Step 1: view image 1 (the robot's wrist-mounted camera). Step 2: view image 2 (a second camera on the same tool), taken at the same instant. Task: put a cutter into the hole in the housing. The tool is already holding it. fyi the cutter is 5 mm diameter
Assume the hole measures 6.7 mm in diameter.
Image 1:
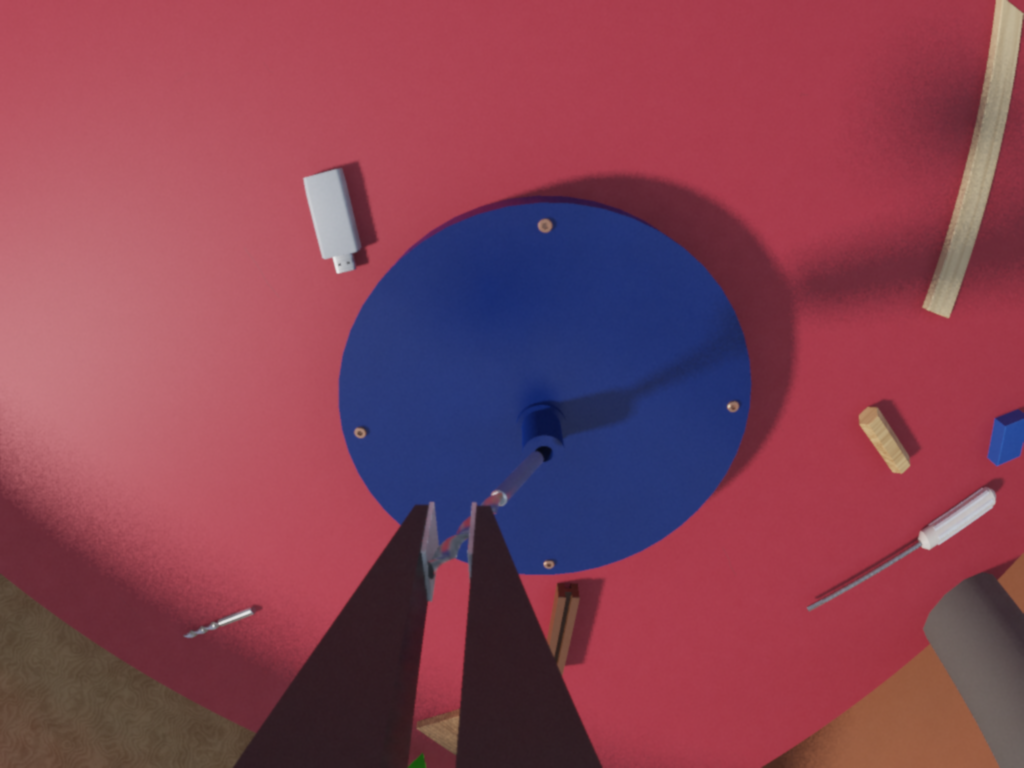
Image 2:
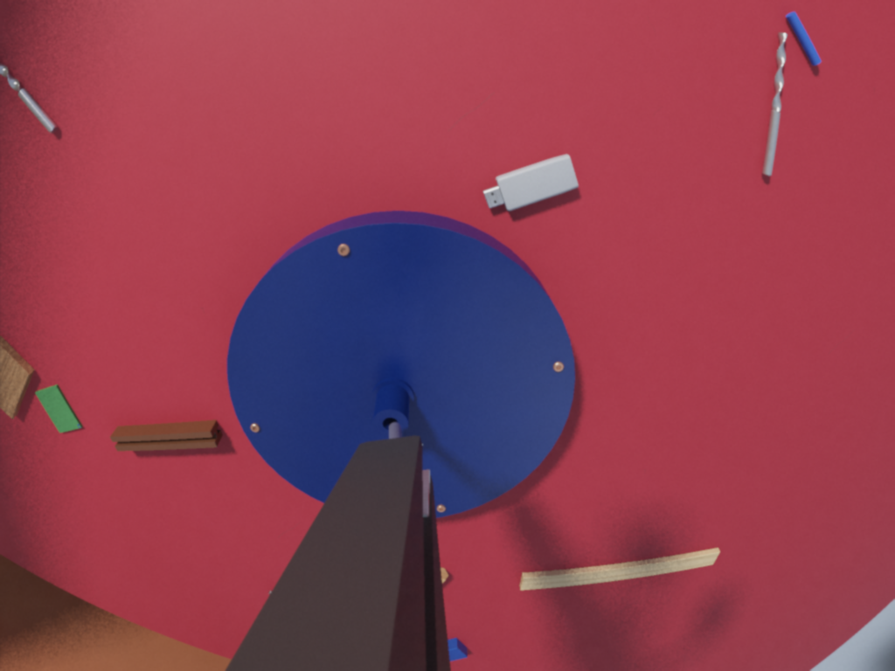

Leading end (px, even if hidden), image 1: (536, 457)
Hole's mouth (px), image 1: (543, 453)
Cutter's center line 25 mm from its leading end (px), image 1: (508, 488)
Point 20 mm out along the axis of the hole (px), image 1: (546, 487)
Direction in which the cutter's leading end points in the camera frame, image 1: [0.38, -0.25, 0.89]
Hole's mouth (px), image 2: (390, 424)
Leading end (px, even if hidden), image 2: (395, 428)
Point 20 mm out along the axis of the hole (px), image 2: (387, 455)
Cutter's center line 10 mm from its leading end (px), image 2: (395, 434)
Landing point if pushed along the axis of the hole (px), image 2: (395, 417)
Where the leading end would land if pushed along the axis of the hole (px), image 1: (536, 446)
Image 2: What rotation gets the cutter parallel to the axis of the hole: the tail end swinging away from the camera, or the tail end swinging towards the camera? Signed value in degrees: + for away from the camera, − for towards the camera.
+23.8
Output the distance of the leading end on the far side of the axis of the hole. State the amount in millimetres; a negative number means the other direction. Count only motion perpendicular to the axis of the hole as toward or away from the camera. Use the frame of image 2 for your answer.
-3.5
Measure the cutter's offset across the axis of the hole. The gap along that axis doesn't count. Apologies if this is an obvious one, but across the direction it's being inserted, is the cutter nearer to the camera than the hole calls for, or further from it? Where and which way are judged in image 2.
nearer
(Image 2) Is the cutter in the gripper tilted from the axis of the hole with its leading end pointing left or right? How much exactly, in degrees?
1.5° left
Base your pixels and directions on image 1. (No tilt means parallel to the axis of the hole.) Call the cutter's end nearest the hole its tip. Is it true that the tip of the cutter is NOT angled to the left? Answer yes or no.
yes
